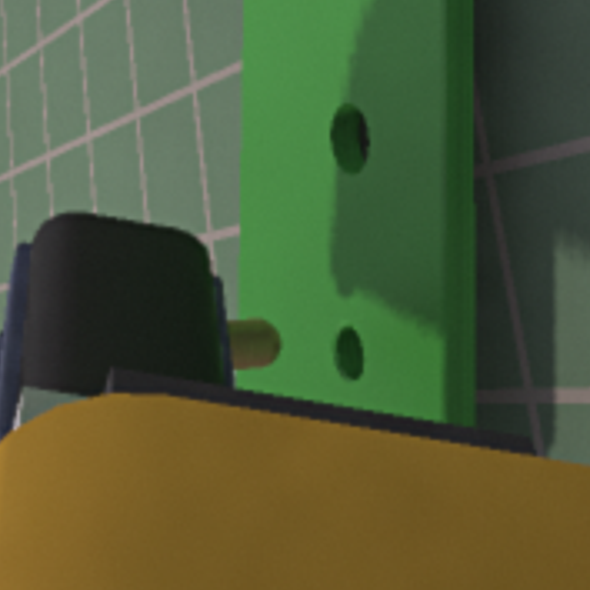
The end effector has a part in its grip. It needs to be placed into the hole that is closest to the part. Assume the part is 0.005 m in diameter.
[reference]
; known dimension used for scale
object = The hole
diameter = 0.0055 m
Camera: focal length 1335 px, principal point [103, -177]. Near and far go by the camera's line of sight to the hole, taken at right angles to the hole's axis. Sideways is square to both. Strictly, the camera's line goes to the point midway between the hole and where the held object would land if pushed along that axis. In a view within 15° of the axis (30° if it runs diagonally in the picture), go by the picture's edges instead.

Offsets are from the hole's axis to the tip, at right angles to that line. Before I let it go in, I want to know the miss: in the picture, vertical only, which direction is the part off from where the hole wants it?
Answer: Up
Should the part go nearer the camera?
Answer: Yes
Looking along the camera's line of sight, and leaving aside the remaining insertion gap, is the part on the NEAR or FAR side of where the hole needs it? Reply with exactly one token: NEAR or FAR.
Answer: FAR
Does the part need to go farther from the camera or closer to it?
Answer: Closer to the camera, by 4 mm.
